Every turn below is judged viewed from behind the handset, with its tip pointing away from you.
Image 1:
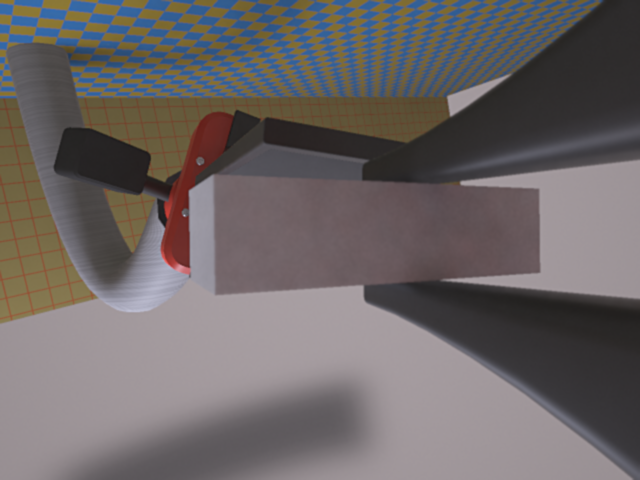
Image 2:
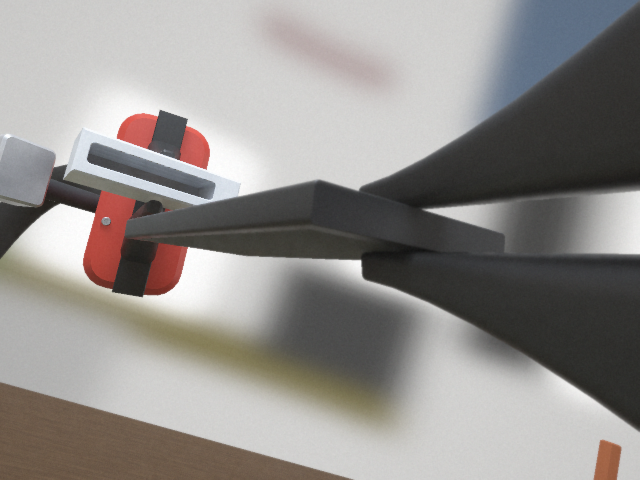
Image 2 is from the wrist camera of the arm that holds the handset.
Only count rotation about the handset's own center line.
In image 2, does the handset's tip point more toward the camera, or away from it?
away
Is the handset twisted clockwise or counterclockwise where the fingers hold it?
clockwise
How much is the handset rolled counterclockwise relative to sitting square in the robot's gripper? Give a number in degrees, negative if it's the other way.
-11
